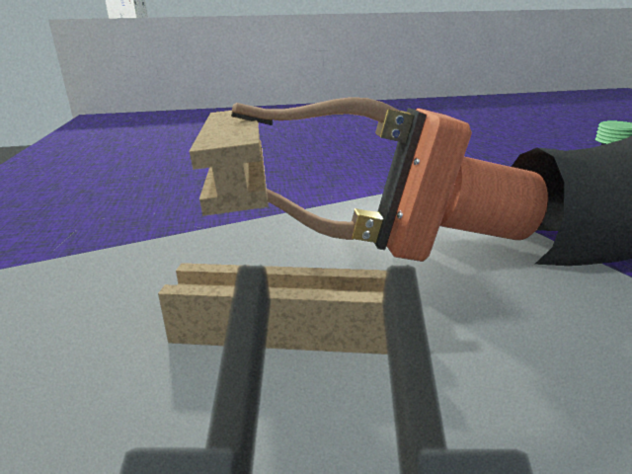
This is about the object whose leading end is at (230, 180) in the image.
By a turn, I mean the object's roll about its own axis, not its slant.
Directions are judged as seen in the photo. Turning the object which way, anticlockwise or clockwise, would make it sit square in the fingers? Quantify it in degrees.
19° clockwise
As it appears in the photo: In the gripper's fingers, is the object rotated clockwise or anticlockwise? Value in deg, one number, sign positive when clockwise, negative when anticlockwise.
-19
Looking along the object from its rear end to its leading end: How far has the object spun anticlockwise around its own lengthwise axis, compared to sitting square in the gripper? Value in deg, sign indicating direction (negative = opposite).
-19
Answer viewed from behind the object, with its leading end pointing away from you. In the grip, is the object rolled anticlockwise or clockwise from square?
Clockwise
